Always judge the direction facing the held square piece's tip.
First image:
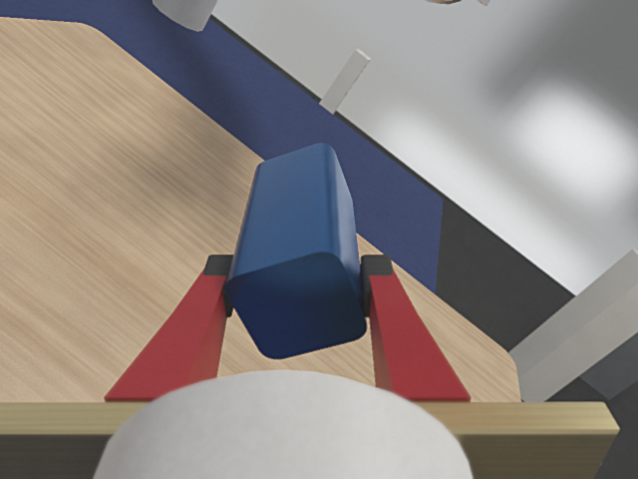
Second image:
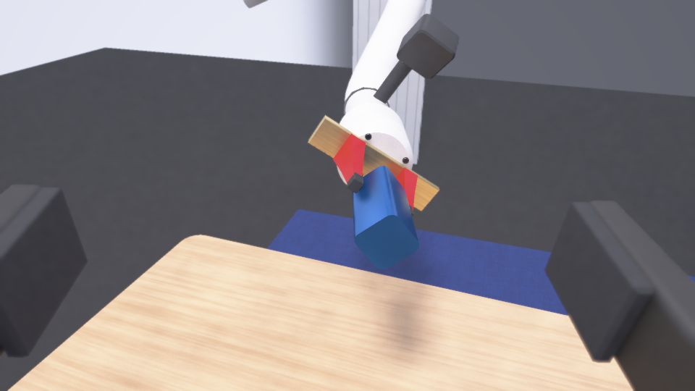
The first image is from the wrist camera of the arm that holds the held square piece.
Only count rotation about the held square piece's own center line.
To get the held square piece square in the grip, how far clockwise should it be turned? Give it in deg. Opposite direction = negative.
-20
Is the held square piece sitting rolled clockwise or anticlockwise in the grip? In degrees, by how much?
Clockwise, 20°
